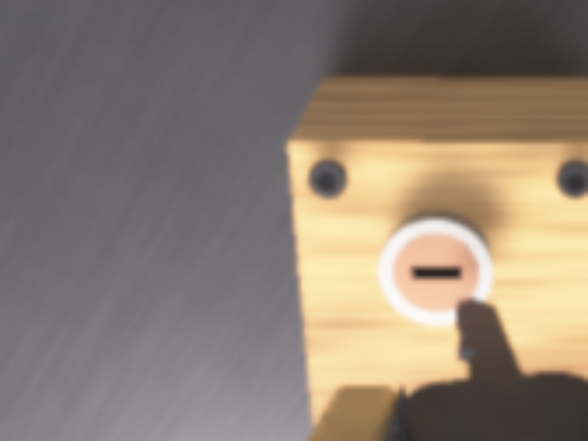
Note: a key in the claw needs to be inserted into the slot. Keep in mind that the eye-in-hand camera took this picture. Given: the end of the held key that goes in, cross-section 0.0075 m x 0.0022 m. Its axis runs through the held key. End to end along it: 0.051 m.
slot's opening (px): [436, 273]
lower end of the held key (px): [467, 304]
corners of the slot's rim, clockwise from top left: [410, 266], [461, 266], [461, 280], [410, 280]
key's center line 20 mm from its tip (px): [488, 364]
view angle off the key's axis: 25 deg
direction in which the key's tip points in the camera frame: [-0.21, -0.43, 0.88]
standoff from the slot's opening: 7 mm
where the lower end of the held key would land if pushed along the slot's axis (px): [468, 286]
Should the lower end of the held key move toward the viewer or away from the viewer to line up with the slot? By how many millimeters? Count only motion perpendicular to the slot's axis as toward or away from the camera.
2 mm toward
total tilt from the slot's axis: 10 deg
